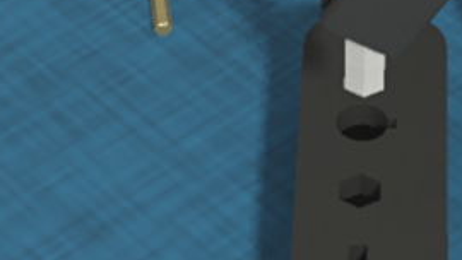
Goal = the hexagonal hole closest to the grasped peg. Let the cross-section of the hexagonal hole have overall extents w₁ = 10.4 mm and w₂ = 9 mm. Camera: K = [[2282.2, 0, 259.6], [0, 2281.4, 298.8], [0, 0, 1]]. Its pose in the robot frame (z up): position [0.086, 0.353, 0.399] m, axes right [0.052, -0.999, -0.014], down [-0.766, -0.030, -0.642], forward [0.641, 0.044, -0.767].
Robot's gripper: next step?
It's lined up and straight, so guide it straight in.
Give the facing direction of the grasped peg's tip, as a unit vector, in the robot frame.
[0.01, 0.00, -1.00]
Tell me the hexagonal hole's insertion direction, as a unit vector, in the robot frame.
[0.00, 0.00, -1.00]
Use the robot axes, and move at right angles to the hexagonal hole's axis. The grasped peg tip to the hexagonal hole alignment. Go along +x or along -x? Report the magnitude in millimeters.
0.2 mm -x
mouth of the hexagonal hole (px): (360, 190)
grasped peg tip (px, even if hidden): (364, 82)
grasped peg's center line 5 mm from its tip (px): (364, 65)
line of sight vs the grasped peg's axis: 45°
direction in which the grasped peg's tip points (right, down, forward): [0.01, 0.63, 0.77]
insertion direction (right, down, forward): [0.01, 0.64, 0.77]
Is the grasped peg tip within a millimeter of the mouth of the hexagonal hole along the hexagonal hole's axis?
no
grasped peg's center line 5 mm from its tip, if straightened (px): (364, 65)
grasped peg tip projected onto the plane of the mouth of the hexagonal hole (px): (361, 190)
